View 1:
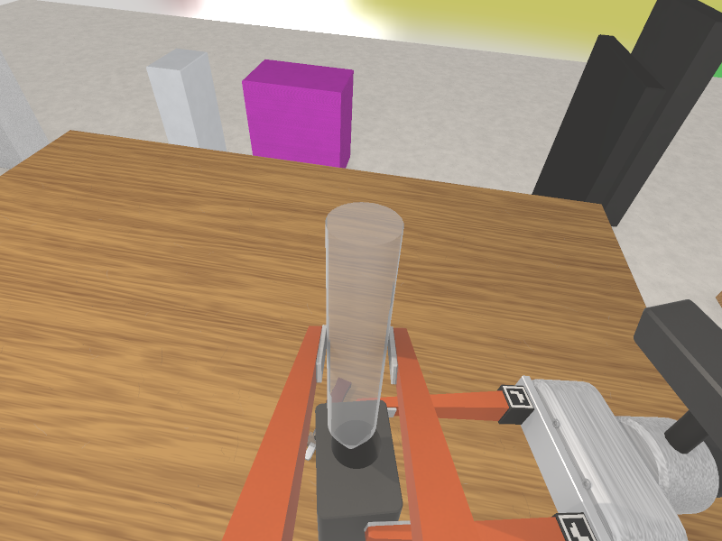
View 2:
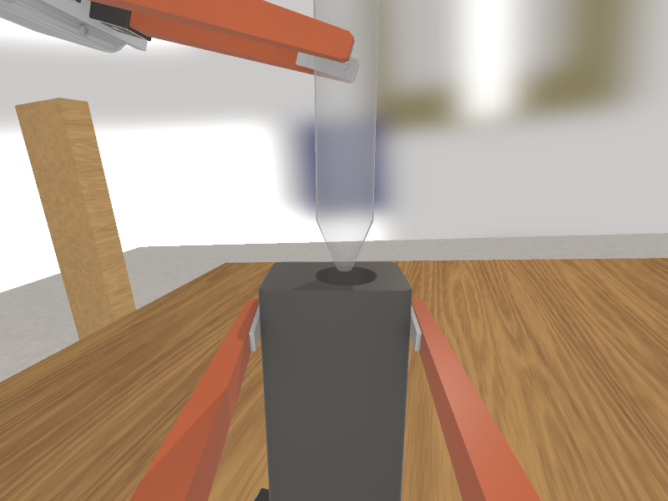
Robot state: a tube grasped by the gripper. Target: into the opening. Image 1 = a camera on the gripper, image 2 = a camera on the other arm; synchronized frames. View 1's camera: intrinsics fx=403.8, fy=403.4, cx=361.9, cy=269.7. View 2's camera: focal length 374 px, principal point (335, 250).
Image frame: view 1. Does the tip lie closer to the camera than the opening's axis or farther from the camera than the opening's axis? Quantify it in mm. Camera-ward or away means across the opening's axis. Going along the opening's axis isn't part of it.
1.0 mm closer
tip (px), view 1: (350, 443)
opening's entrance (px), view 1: (356, 443)
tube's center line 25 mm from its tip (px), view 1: (352, 416)
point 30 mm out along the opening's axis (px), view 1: (359, 410)
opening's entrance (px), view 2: (346, 275)
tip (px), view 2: (344, 269)
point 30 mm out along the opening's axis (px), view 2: (346, 200)
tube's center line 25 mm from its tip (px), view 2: (344, 208)
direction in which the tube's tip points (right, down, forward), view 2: [0.00, 0.97, 0.24]
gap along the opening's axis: 1.5 mm
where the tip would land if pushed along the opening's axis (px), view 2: (344, 273)
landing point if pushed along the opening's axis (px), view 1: (350, 444)
